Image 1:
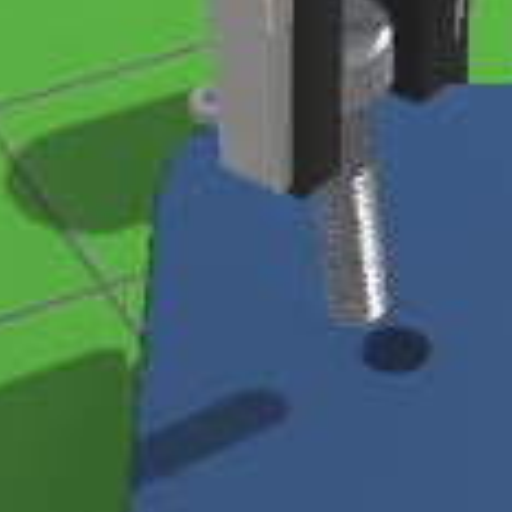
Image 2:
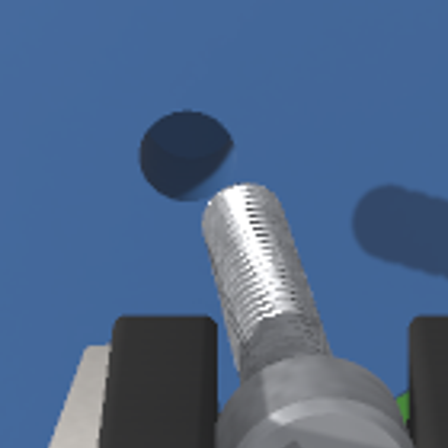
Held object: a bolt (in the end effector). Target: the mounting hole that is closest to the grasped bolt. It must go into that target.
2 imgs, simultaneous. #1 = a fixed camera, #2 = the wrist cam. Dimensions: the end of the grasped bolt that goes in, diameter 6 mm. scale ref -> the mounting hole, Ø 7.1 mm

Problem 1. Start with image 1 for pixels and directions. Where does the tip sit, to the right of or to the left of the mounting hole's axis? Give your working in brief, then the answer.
Tip at [356, 306], mounting hole at [394, 350]
Gap along the axis ≈ 7.3 mm
Pushed straight in, it lands at [356, 365]
Its miss has a component of 38.2 px to the left
Scale that way ≈ 10.29 px/mm
Offset = 38.2 / 10.29 = 3.7 mm
Final answer: Left
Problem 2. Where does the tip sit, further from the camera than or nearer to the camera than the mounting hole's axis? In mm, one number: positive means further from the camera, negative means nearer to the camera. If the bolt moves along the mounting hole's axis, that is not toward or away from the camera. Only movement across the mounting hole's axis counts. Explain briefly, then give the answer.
Image 1: tip at [356, 306], mounting hole at [394, 350]
Image 2: tip at [243, 220], mounting hole at [187, 156]
Let g be the gap along the axis, d the offset away from image 1's camera, and s the offset to the right in image 1
s ≈ -3.7 mm
In image 1 it looks 4.1 mm out along the axis: 0.77 g + 0.64 d = 4.1
In image 2 it looks 4.2 mm across the axis (right is positive): -0.76 d - 0.66 s = 4.2
Solving: g = 7.2 mm, d = -2.3 mm
Final answer: -2.3
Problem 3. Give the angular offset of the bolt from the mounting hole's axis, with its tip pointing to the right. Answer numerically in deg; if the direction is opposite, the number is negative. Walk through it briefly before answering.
Tip at [356, 306]
10 mm back along its center line: [348, 231]
If it were straight, that would be at [357, 223]
The difference has a component of 8.4 px to the left
At about 10.59 px/mm, that's 8.4 / 10.59 = 0.8 mm
Its back end leans asin(0.8 / 10) = 5° that way, so its tip points to the right
Final answer: 5
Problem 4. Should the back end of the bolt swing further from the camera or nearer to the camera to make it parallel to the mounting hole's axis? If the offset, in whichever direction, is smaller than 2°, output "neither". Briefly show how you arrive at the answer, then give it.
If it were straight, the bolt would be seen about 51° from end-on
It's seen about 45° from end-on
Its back end leans 51 - 45 = 6° nearer to the camera, so its tip points further from the camera
Final answer: Further
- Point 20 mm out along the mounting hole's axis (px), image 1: [397, 185]
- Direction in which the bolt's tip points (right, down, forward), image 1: [0.11, 0.64, 0.76]
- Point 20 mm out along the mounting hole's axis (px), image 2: [177, 283]
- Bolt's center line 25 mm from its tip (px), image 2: [295, 400]
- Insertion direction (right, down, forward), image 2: [0.00, -0.21, 0.98]
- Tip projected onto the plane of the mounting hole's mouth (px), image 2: [243, 176]
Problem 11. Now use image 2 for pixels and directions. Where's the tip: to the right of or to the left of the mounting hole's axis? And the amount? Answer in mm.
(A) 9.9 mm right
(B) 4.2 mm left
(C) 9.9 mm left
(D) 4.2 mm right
D
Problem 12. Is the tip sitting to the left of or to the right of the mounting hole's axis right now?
Right
